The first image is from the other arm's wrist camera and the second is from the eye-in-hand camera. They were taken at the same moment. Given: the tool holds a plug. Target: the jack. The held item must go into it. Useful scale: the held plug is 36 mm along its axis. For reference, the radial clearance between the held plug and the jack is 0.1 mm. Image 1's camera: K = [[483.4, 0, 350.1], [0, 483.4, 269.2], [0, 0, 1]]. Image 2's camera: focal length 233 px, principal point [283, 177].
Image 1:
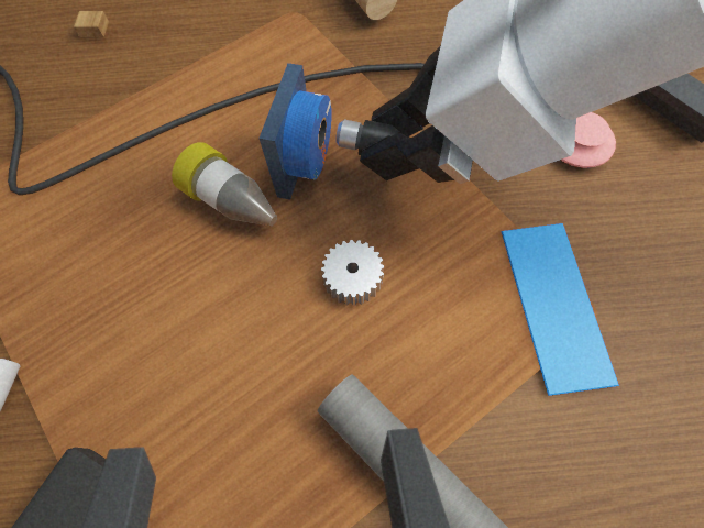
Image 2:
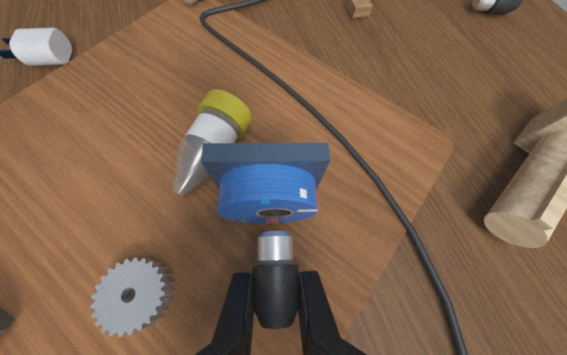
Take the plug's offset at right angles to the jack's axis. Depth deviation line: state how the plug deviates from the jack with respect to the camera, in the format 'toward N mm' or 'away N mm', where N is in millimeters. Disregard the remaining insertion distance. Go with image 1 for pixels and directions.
toward 2.8 mm

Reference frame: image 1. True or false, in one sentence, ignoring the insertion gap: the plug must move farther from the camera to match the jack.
True, it must move farther from the camera.

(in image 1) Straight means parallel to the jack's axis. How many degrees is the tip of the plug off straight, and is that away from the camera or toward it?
3°, toward the camera

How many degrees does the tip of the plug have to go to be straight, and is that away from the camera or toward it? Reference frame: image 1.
3°, away from the camera

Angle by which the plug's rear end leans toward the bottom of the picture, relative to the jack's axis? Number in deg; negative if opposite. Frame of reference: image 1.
2

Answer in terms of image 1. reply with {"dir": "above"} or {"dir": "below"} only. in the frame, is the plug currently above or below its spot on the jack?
{"dir": "above"}

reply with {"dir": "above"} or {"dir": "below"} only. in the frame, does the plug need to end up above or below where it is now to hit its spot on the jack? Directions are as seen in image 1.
{"dir": "below"}
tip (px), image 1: [338, 132]
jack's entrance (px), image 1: [322, 133]
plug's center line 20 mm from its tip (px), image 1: [372, 139]
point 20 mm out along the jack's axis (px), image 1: [356, 139]
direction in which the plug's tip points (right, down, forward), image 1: [-0.97, -0.22, 0.05]
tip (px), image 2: [274, 232]
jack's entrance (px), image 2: [274, 213]
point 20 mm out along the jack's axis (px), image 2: [275, 257]
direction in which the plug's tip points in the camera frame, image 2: [-0.03, -0.95, 0.32]
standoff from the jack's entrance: 9.6 mm
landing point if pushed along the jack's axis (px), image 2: [274, 211]
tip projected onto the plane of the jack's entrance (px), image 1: [321, 129]

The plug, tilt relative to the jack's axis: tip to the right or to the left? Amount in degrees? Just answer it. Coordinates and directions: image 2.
left, 1°
